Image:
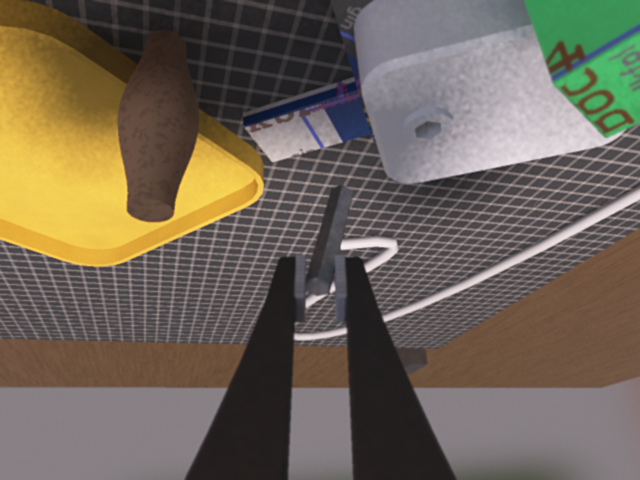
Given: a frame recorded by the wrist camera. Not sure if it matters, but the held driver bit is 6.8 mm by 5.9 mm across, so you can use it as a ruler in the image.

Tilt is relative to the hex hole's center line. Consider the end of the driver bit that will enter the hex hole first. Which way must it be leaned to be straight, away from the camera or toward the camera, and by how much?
Toward the camera, 20°

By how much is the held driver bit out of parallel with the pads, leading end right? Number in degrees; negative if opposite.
11

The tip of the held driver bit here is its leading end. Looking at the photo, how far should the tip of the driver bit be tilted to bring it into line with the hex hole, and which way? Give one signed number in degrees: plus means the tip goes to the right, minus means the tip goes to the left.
-11°

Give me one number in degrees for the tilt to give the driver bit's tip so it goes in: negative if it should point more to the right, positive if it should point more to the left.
+11°

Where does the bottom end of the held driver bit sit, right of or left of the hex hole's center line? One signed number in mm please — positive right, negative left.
-24.8

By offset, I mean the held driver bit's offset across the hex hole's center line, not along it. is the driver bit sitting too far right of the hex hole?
no

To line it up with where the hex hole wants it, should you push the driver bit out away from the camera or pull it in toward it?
Pull in

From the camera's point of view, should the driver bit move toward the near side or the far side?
Toward the near side.

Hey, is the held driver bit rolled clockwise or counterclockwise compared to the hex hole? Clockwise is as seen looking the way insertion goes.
clockwise

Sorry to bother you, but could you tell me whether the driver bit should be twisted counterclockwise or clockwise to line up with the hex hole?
Counterclockwise

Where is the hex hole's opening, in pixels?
(428, 130)

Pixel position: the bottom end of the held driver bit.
(342, 193)

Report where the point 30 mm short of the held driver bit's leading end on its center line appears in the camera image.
(320, 274)

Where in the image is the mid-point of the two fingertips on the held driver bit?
(320, 267)

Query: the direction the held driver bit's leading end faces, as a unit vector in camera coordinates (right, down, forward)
[0.20, -0.71, 0.68]

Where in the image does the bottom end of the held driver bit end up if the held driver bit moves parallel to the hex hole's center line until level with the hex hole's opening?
(339, 167)

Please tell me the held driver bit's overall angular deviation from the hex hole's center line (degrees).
23°
